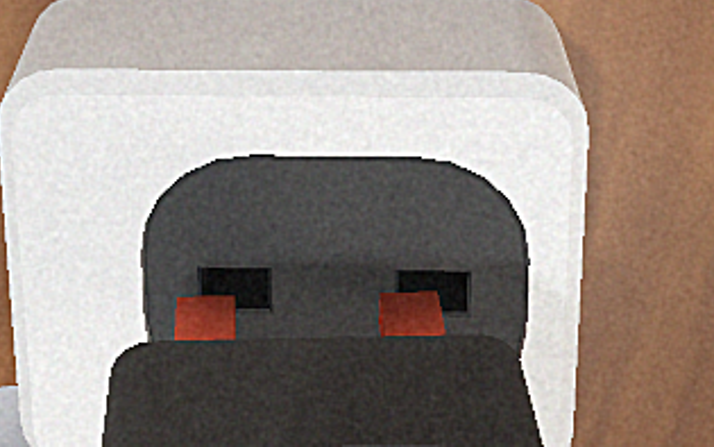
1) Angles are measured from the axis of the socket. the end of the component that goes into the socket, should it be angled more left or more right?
right
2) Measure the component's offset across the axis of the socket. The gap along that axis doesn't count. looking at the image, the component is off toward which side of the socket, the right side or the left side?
the left side
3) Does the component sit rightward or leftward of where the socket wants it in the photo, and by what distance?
Leftward, 3.0 mm
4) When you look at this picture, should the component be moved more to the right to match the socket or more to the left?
right
